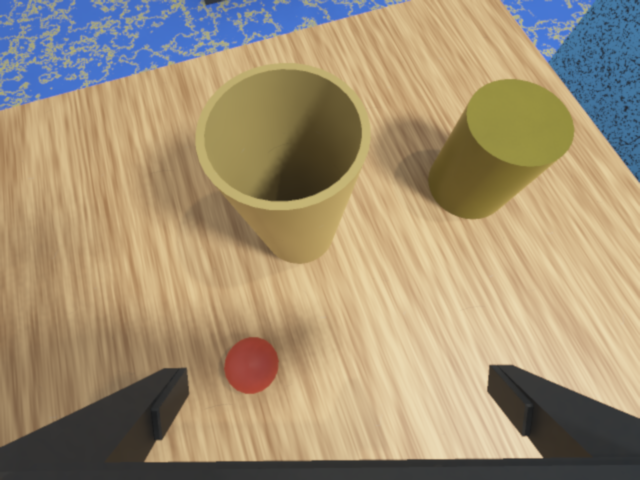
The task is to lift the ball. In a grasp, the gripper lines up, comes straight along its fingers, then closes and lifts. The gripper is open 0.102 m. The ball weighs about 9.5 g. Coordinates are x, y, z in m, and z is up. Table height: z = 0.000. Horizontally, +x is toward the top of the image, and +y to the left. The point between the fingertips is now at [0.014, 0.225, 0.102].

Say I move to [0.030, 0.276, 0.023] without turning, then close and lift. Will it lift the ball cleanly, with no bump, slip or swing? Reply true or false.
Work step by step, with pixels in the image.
Open fingertips: [155, 343] and [332, 341]
Their height above the table: 0.023 m
Way in: clear.
The fingers overlap it by 0.012 m from their tips.
They meet a corner or a slope.
That's too steep for friction to hold.
Answer: false
